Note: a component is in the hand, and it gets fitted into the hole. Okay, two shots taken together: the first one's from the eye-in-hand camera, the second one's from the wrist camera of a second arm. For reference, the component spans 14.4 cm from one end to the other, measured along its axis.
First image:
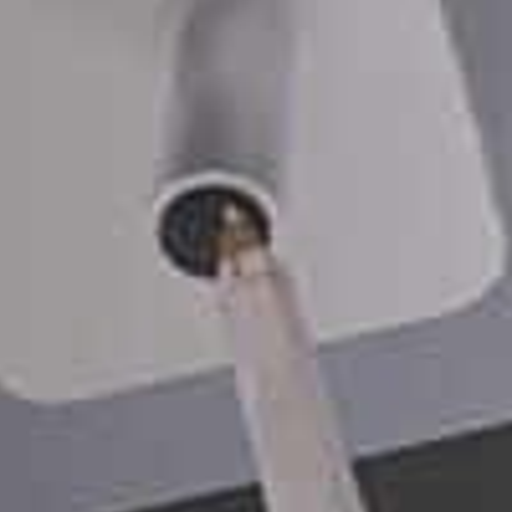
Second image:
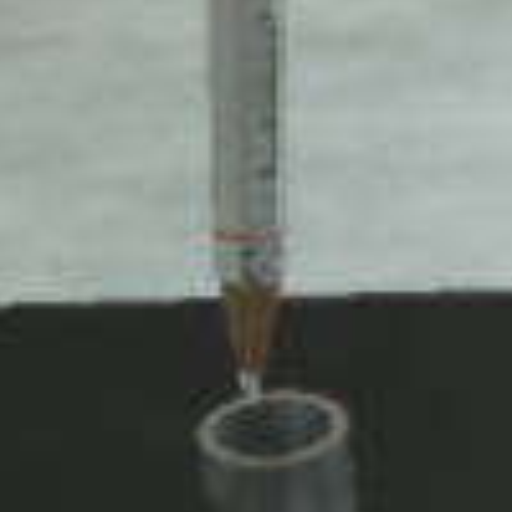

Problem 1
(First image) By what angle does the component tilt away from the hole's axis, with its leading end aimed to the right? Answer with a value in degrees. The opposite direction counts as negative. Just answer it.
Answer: -12
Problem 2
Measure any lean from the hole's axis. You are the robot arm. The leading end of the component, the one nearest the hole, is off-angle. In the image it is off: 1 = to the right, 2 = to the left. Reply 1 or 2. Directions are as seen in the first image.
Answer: 2
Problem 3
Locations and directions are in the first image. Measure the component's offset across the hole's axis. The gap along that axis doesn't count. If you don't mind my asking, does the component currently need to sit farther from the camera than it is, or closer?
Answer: farther
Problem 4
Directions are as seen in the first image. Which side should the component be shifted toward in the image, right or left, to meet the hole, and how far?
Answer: Left, 1.4 mm
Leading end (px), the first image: (230,210)
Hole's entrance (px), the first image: (214,233)
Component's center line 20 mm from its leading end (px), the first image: (261,316)
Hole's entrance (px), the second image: (273,427)
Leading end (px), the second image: (251,403)
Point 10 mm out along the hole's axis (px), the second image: (262,340)
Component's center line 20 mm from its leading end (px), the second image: (249,212)
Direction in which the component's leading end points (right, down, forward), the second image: [-0.06, 0.93, 0.38]
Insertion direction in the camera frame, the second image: [0.02, 0.84, 0.54]
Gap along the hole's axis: 1.2 mm
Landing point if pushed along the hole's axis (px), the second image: (252,413)
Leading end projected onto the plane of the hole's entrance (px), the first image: (231,204)
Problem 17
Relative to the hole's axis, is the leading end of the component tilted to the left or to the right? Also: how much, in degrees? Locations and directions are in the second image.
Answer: 7° left
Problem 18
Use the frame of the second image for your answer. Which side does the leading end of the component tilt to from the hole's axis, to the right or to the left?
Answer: Left
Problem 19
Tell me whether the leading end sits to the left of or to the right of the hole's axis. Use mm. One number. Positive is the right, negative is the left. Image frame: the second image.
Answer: -1.9
